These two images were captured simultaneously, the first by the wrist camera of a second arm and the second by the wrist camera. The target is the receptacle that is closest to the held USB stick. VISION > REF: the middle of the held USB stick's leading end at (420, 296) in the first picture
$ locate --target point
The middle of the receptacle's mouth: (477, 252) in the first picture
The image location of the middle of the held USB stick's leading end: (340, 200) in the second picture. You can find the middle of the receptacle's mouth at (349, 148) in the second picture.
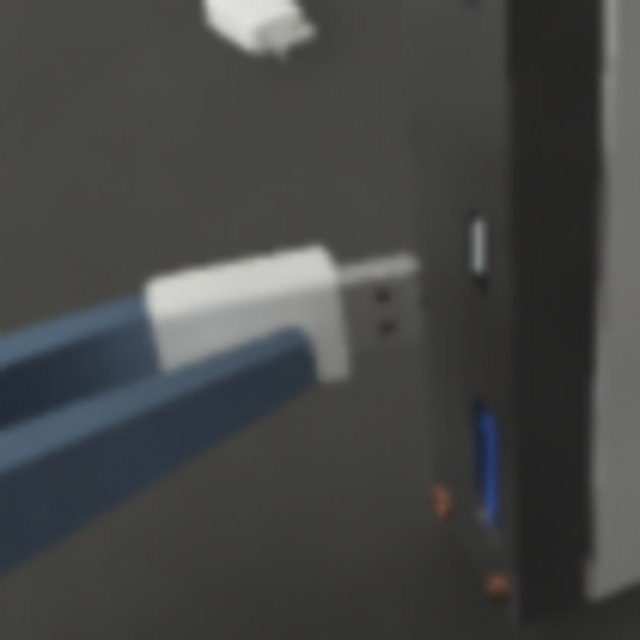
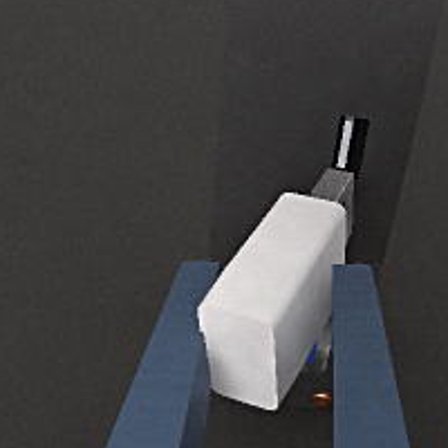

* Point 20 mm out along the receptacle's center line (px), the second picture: (334, 217)
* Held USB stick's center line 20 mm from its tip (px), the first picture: (283, 323)
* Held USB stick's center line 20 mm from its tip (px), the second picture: (294, 274)
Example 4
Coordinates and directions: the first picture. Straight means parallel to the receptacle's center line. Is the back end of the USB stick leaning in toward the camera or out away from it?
away
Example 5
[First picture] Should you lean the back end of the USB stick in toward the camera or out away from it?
toward
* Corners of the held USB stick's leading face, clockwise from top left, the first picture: (413, 253), (419, 268), (427, 340), (420, 324)
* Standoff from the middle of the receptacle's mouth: 9.5 mm
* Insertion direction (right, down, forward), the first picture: [0.88, -0.30, 0.37]
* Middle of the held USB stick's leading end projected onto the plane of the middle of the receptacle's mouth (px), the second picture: (346, 169)
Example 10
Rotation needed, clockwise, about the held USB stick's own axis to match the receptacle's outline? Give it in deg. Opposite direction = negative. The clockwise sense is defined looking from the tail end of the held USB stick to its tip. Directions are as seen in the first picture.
8
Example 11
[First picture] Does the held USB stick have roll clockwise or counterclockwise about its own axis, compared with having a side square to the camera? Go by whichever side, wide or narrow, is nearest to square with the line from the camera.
Clockwise
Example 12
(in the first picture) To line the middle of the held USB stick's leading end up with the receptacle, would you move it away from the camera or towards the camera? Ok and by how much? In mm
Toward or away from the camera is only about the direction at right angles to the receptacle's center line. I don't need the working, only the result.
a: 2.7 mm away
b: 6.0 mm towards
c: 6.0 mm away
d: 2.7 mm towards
d
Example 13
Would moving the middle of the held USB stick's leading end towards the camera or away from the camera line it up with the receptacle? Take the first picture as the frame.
Towards
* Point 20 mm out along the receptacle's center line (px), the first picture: (349, 294)
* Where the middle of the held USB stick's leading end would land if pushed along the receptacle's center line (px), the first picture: (479, 277)
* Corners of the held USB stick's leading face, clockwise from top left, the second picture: (327, 167), (354, 172), (352, 232), (326, 227)
